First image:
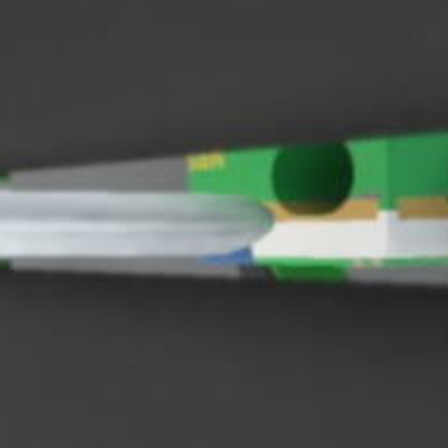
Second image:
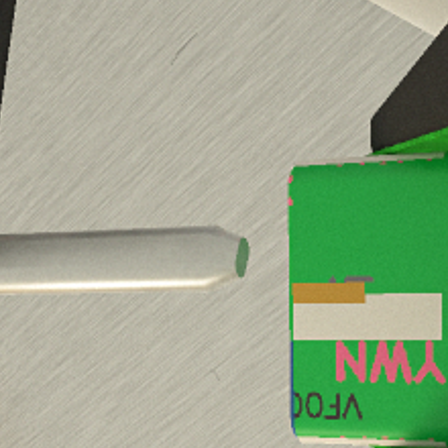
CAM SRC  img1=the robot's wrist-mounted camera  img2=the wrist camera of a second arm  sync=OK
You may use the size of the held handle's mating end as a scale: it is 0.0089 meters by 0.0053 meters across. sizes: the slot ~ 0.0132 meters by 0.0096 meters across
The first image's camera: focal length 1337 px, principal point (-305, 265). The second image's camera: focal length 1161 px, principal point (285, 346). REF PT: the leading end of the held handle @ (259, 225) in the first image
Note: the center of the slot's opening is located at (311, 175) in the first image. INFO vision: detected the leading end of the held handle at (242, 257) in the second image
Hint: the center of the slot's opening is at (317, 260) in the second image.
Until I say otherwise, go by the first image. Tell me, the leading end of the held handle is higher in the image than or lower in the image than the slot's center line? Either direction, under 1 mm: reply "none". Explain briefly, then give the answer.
Leading end at (259, 225), slot at (311, 175)
Gap along the axis ≈ 8.0 mm
Pushed straight in, it lands at (314, 223)
Its miss has a component of 48.5 px toward the bottom of the picture
Scale that way ≈ 8.39 px/mm
Offset = 48.5 / 8.39 = 5.8 mm
Answer: lower
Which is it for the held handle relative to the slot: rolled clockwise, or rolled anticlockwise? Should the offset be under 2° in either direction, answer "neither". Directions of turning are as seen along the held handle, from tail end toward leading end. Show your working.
Across its leading end, its midline runs from (254, 213) to (263, 237)
Matched to the slot, that would run from (259, 211) to (259, 238)
So it's rolled about 28° anticlockwise
Answer: anticlockwise
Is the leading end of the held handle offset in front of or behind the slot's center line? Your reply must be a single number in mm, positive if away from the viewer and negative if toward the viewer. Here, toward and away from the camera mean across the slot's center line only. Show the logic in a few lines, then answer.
The first image: leading end at (259, 225), slot at (311, 175)
The second image: leading end at (242, 257), slot at (317, 260)
Let g be the gap along the axis, d the offset away from the first image's camera, and s the offset downward in the first image
s ≈ 5.8 mm
In the first image it looks 5.5 mm out along the axis: 0.73 g + 0.68 d - 0.02 s = 5.5
In the second image it looks -0.6 mm across the axis (down is positive): 1.0 d - 0.03 s = -0.6
Solving: g = 8.1 mm, d = -0.4 mm
Answer: -0.4
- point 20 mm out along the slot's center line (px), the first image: (171, 177)
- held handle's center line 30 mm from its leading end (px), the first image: (37, 224)
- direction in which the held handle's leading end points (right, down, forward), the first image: [0.95, -0.01, 0.31]
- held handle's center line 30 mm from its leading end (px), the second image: (43, 263)
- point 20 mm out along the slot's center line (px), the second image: (178, 263)
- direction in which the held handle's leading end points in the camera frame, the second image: [0.92, 0.00, -0.40]
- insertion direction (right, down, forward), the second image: [0.93, 0.00, -0.37]
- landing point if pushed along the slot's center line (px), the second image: (301, 255)
